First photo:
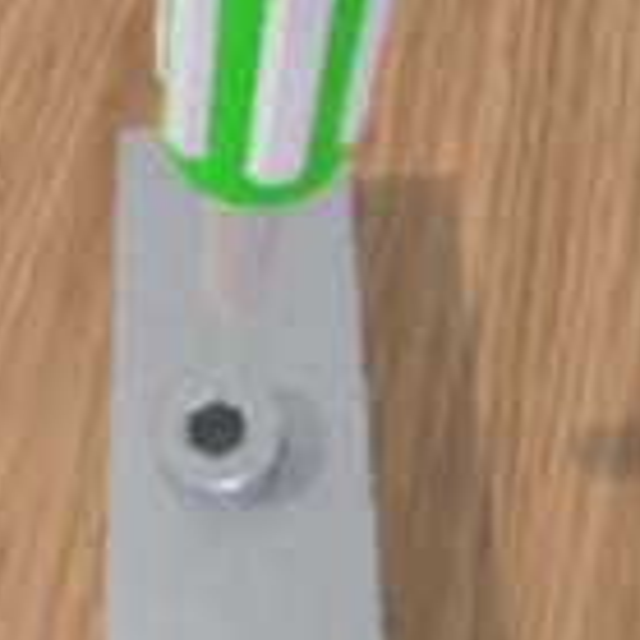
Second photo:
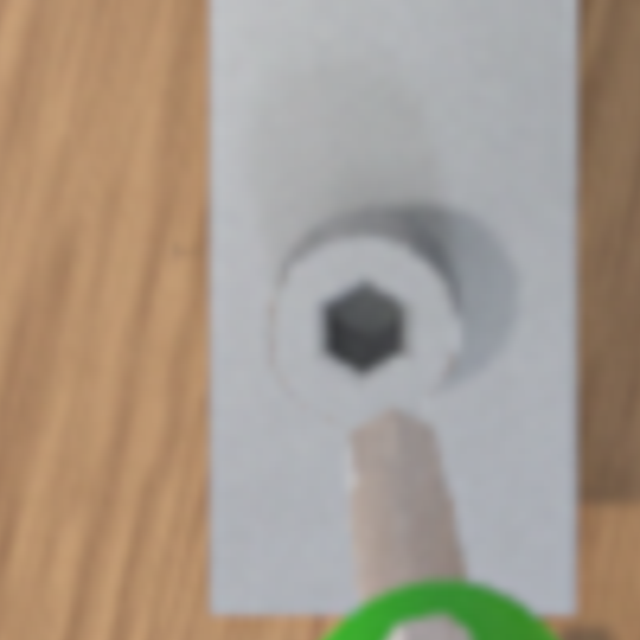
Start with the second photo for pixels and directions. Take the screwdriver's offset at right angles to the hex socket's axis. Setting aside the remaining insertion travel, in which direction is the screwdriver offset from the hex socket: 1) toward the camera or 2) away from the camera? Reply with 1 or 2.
1

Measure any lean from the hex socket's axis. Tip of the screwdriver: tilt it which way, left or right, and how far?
8° to the right

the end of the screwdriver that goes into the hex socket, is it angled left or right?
left

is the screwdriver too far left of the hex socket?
no

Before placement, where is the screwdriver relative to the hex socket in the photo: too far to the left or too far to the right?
It's too far to the right.

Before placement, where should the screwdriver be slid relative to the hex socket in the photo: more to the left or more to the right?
It should be slid more to the left.
